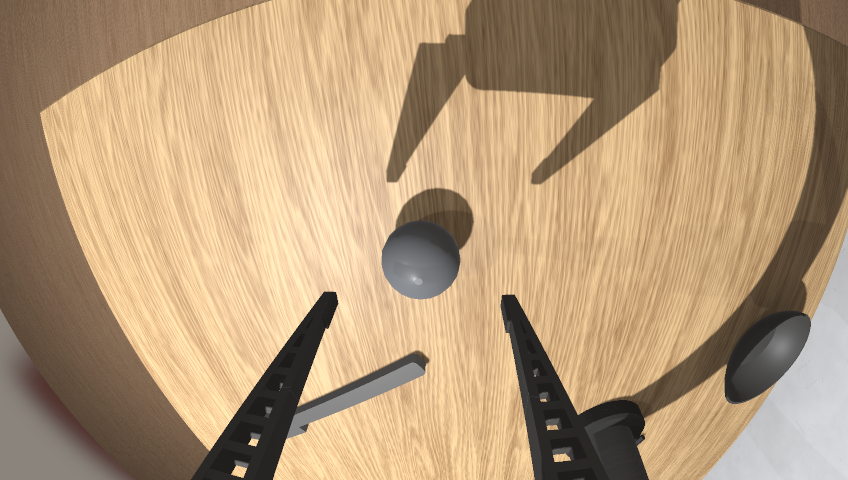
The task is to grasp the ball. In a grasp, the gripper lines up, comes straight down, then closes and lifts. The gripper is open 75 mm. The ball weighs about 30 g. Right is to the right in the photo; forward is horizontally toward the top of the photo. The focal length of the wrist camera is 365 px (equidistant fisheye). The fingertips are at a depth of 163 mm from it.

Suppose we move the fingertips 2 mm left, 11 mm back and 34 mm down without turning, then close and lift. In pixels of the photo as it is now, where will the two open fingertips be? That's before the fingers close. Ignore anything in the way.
(350, 276) and (486, 278)

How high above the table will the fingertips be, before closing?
38 mm

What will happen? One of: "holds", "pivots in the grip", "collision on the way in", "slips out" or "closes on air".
slips out

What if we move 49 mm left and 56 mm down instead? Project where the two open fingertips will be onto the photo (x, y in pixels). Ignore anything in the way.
(285, 240) and (404, 241)

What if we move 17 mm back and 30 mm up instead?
(327, 368) and (504, 373)
